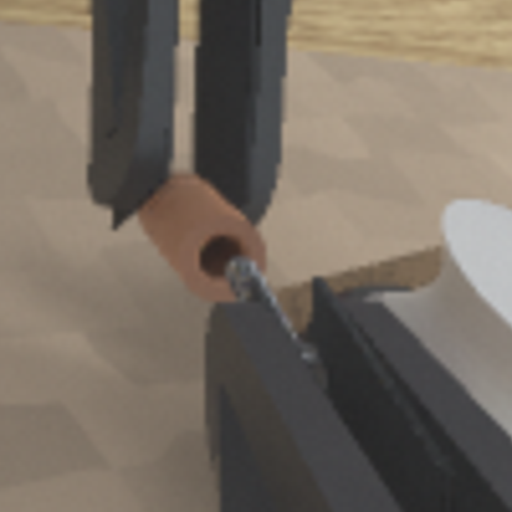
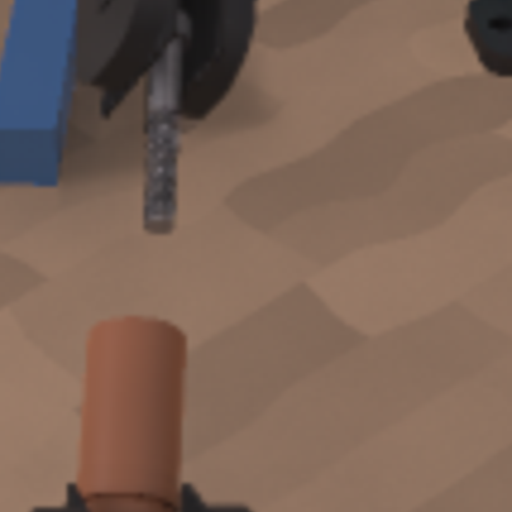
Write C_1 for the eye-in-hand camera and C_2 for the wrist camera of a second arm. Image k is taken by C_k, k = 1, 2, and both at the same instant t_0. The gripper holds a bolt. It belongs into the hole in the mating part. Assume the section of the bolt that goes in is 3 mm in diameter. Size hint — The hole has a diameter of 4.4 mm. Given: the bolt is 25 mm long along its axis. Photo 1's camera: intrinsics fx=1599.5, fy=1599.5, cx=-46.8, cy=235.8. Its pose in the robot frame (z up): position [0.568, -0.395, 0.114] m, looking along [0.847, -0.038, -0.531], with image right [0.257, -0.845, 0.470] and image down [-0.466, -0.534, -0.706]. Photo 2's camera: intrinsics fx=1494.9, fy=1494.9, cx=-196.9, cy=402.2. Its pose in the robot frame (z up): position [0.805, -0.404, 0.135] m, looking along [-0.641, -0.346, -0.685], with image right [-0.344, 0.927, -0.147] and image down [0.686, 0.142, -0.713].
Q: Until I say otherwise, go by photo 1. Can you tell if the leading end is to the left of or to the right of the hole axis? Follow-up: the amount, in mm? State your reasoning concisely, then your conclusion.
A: Leading end at (241, 272), hole at (222, 259)
Gap along the axis ≈ 10.9 mm
Pushed straight in, it lands at (214, 244)
Its miss has a component of 8.4 px to the left
Scale that way ≈ 10.27 px/mm
Offset = 8.4 / 10.27 = 0.8 mm
=> 0.8 mm left
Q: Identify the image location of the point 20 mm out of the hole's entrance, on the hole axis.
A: (275, 316)
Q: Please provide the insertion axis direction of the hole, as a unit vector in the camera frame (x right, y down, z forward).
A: [-0.06, -0.22, 0.97]
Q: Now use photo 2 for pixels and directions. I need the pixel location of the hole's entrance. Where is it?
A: (136, 337)
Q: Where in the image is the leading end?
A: (159, 226)
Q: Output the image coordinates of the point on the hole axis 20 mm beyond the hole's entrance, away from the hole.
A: (148, 146)
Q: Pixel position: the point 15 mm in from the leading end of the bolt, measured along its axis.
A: (164, 98)
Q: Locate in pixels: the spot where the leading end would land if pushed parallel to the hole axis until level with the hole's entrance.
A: (153, 334)
